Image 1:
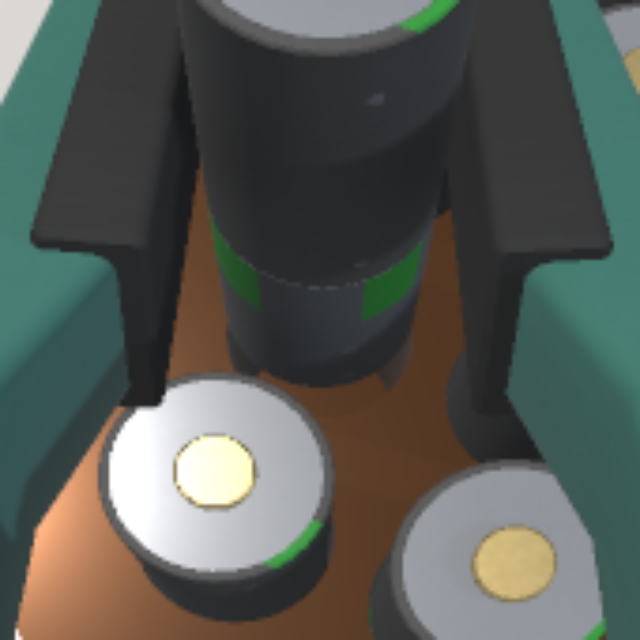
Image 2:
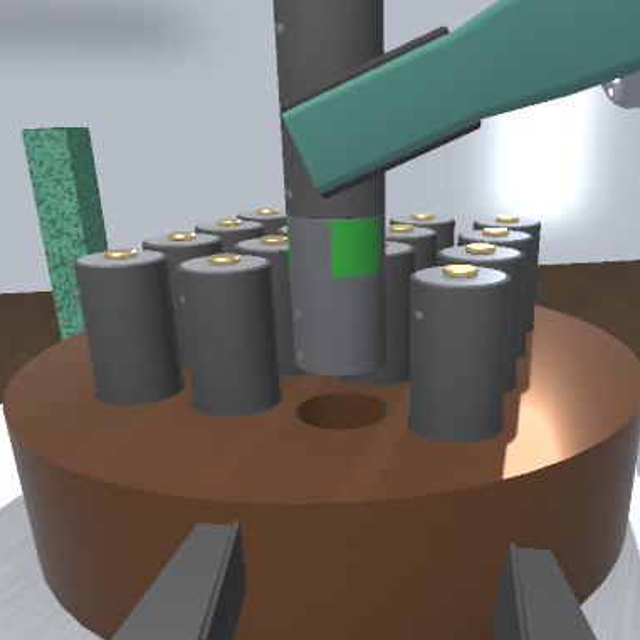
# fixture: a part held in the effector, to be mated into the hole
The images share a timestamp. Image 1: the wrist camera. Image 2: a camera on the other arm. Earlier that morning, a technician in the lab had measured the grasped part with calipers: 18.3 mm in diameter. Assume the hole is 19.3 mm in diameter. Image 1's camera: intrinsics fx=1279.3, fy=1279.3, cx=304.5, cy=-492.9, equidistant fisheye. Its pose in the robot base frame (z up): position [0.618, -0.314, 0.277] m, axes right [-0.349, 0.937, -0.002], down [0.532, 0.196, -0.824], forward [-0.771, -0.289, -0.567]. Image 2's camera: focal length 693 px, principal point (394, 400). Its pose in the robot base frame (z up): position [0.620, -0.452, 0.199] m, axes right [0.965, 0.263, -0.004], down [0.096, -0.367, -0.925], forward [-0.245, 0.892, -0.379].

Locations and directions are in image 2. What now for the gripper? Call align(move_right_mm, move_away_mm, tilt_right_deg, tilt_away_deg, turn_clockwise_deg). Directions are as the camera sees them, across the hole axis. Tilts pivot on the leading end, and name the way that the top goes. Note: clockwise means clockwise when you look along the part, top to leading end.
align(-0.1, 0.0, 0, 0, 0)
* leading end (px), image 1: (320, 303)
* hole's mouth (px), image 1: (319, 334)
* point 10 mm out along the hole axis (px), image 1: (320, 303)
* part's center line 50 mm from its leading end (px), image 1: (325, 50)
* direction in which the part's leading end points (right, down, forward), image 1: [0.00, 0.82, 0.57]
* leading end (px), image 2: (341, 361)
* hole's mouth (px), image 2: (342, 409)
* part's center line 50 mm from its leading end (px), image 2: (331, 89)
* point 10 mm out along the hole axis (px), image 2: (340, 364)
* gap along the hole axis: 0.0105 m
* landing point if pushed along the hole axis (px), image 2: (342, 409)
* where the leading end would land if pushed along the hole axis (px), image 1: (319, 335)
